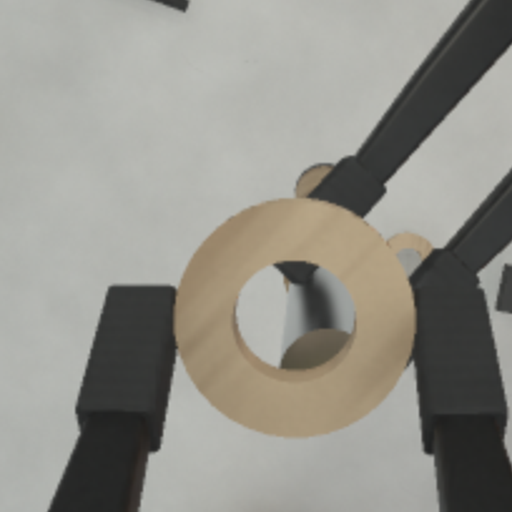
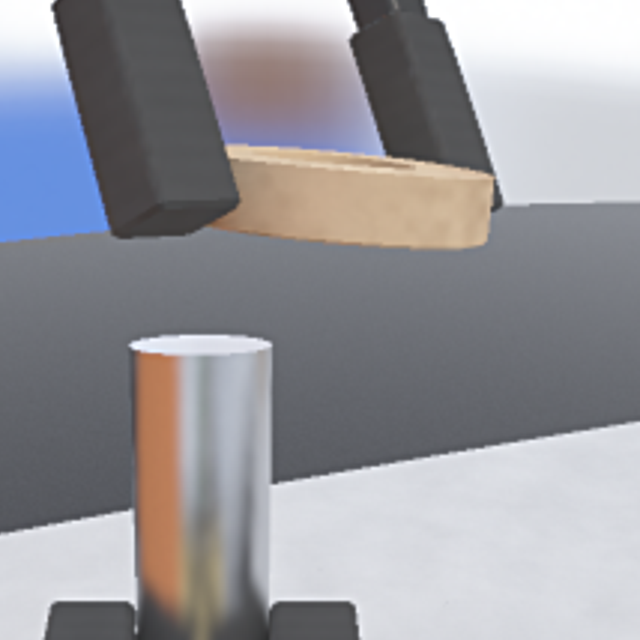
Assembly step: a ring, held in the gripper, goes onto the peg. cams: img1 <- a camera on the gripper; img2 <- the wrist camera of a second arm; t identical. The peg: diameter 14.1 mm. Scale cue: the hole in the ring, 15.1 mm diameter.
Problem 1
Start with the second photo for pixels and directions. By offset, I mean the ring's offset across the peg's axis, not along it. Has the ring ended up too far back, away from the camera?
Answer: No

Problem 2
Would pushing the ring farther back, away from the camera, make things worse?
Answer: No

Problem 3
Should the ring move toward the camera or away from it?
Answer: away

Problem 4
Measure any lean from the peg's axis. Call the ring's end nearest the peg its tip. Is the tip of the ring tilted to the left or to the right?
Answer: The tip is tilted to the left.

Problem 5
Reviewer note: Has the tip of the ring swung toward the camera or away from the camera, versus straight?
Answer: The tip has swung 4° away from the camera.

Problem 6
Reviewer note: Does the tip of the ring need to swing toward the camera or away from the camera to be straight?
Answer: The tip needs to swing 4° toward the camera.

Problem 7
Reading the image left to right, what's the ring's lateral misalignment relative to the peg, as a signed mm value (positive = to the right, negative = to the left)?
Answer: +12 mm
